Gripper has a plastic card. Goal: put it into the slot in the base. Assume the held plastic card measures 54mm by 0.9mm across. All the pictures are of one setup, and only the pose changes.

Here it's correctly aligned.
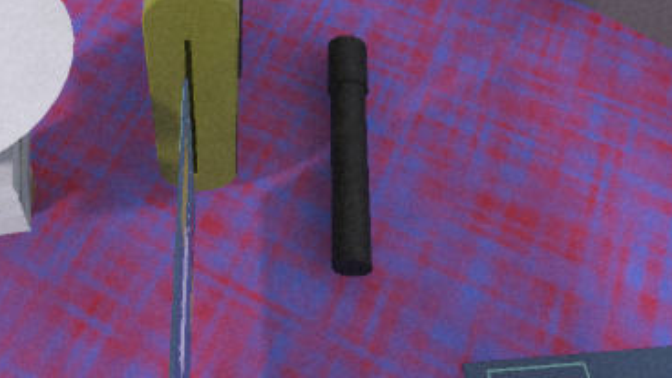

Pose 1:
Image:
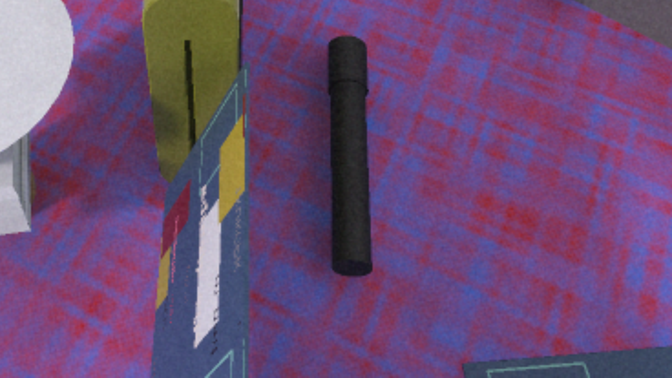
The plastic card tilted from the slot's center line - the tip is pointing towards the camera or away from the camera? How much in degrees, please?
away, 3 degrees
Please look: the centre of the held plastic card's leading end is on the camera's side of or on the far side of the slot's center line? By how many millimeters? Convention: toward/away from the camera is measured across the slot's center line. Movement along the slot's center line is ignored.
far side, 0.8 mm
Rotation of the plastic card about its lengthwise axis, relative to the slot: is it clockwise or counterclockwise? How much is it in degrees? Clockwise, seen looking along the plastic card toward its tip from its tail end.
clockwise, 20 degrees
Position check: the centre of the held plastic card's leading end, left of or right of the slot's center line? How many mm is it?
right, 2.8 mm

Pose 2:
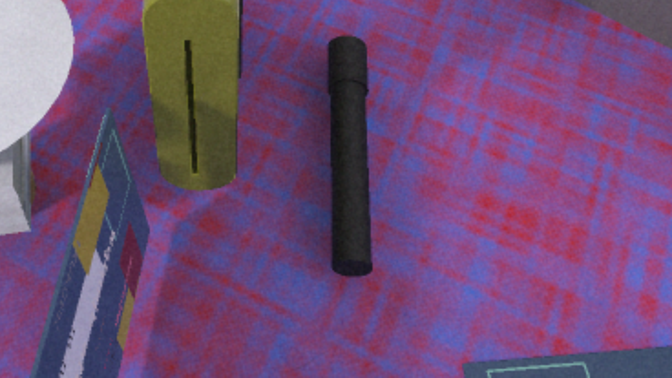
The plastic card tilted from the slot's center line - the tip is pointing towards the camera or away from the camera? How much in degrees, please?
towards, 1 degree
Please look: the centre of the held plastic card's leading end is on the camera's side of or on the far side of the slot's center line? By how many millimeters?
far side, 9.3 mm
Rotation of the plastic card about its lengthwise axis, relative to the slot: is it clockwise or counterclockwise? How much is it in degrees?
counterclockwise, 5 degrees
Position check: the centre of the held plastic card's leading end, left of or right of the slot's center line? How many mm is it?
left, 12.7 mm

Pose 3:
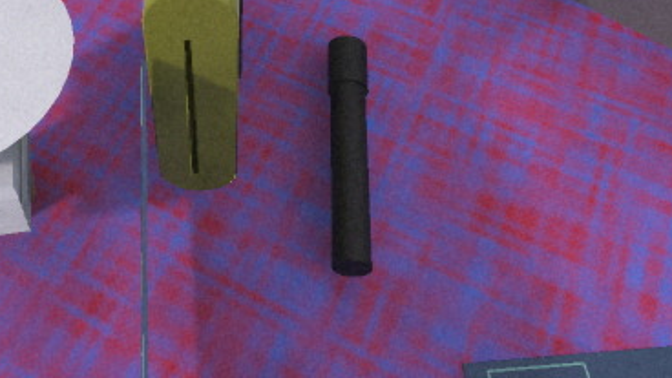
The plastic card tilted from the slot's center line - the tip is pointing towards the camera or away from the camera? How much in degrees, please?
0 degrees
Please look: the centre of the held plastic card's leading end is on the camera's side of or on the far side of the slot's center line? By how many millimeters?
far side, 5.1 mm
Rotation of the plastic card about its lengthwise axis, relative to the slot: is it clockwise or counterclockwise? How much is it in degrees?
clockwise, 4 degrees
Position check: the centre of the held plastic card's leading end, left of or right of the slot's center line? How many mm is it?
left, 10.7 mm

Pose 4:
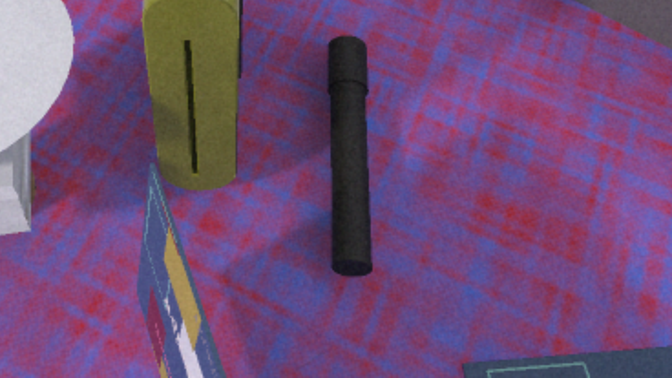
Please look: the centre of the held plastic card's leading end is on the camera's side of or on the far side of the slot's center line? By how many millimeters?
0.0 mm
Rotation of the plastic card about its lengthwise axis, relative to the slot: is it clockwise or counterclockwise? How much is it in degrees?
clockwise, 7 degrees
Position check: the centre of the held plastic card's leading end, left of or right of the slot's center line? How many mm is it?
left, 8.6 mm

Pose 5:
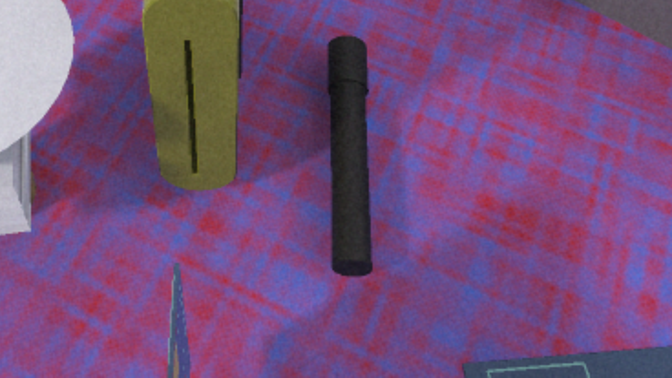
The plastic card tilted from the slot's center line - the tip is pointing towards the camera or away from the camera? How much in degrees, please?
towards, 2 degrees
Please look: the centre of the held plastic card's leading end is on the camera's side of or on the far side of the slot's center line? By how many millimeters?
far side, 0.1 mm
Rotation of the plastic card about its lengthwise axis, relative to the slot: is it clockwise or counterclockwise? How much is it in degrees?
0 degrees
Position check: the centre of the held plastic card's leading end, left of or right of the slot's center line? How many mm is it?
0.0 mm

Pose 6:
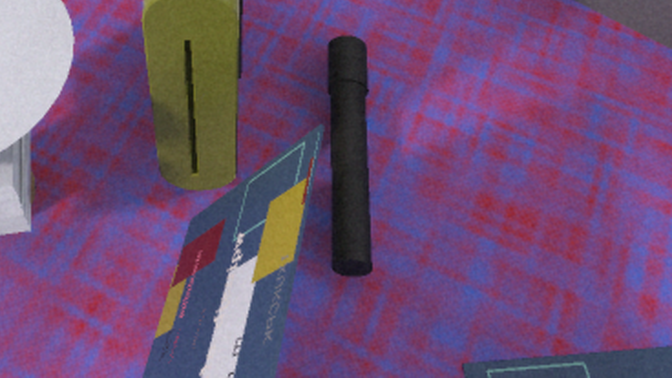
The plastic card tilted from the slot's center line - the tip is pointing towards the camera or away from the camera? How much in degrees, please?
away, 4 degrees
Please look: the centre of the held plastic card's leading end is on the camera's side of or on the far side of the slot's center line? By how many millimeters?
far side, 1.3 mm
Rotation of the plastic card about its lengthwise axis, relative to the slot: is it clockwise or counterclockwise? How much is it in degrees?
clockwise, 30 degrees
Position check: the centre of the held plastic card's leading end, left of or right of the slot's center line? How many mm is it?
right, 13.2 mm

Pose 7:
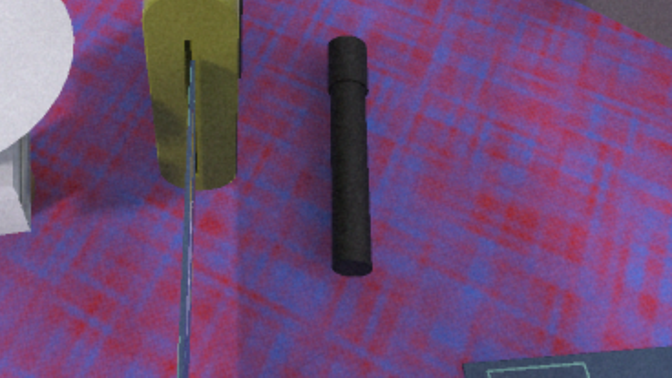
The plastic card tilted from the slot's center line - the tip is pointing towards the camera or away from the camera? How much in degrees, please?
away, 1 degree
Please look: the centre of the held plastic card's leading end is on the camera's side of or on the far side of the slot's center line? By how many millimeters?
far side, 4.5 mm
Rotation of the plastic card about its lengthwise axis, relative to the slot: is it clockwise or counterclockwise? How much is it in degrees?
clockwise, 2 degrees
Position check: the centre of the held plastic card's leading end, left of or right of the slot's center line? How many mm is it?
right, 0.5 mm
